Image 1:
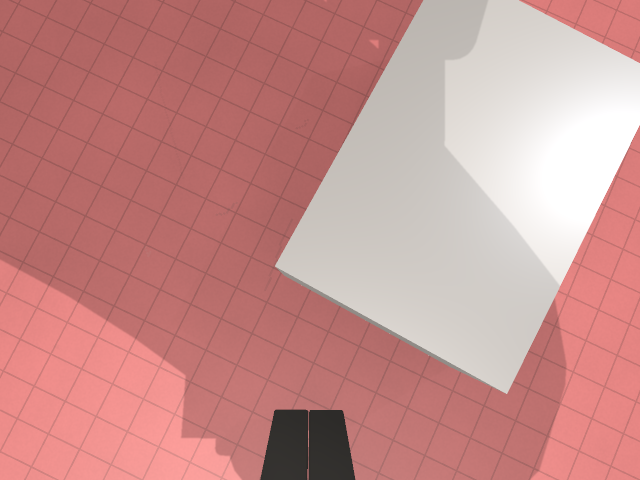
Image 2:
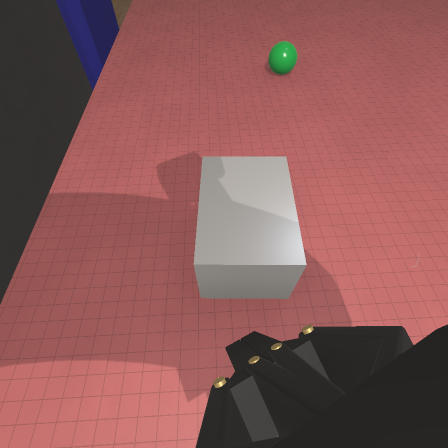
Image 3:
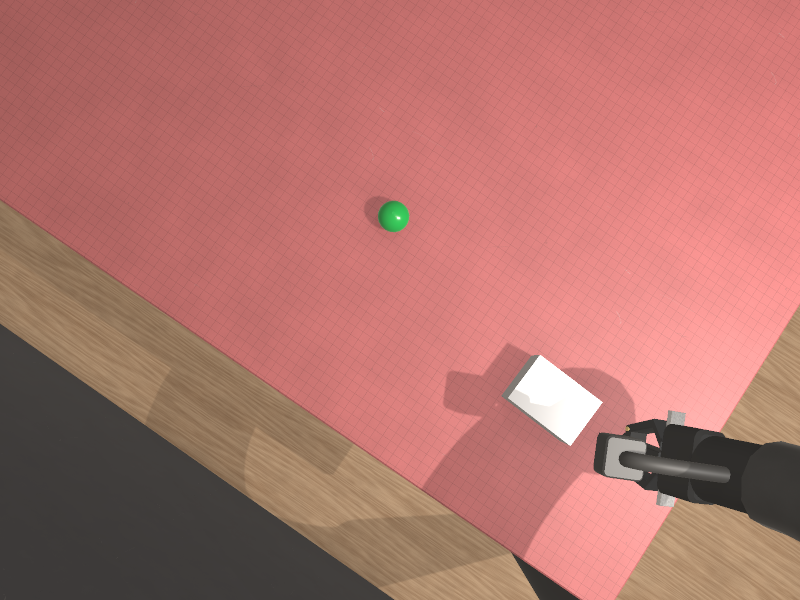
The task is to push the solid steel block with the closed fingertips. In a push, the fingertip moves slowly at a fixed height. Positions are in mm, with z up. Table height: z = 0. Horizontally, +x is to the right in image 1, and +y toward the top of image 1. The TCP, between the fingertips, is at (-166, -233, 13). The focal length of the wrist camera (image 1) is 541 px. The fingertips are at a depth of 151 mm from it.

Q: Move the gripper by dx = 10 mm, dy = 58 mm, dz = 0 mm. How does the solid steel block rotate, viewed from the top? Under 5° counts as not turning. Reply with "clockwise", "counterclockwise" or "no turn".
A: clockwise
